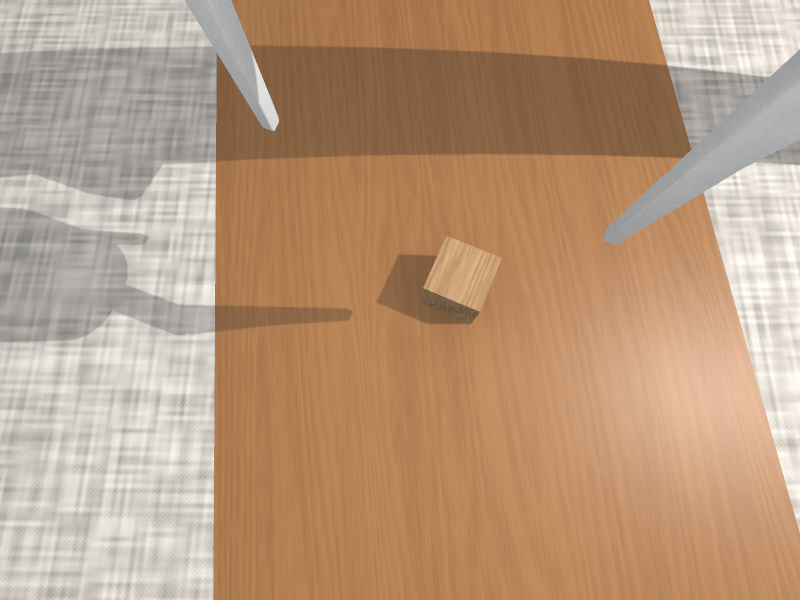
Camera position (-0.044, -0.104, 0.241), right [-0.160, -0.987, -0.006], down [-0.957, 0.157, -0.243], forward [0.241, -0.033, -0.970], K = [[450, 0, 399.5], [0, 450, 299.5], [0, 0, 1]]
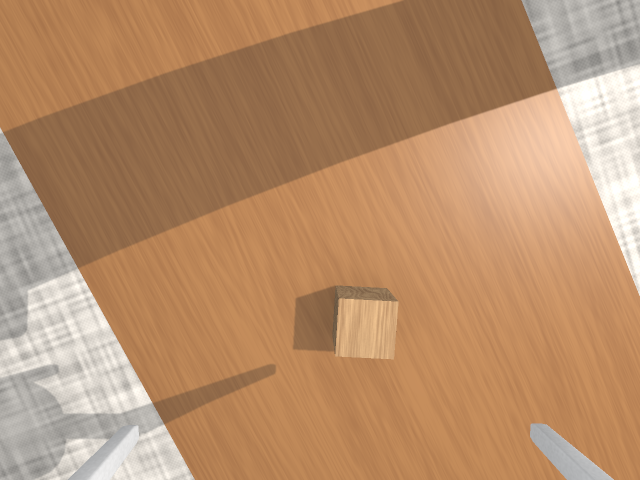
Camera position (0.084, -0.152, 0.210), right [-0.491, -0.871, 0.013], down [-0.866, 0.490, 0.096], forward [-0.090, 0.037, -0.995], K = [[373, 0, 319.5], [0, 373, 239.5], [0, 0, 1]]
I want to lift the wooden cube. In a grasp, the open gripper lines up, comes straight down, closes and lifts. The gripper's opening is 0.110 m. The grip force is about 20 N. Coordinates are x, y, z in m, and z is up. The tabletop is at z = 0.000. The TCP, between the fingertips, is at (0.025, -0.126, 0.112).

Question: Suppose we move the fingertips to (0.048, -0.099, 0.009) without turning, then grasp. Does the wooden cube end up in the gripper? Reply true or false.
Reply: false

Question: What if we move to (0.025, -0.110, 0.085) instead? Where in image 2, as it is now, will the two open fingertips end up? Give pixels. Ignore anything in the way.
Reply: (136, 406) and (447, 405)

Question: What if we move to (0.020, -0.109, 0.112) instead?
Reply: (98, 475) and (486, 473)

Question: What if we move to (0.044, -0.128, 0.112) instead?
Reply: (109, 372) and (508, 371)

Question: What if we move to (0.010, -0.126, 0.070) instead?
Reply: (209, 400) and (487, 399)
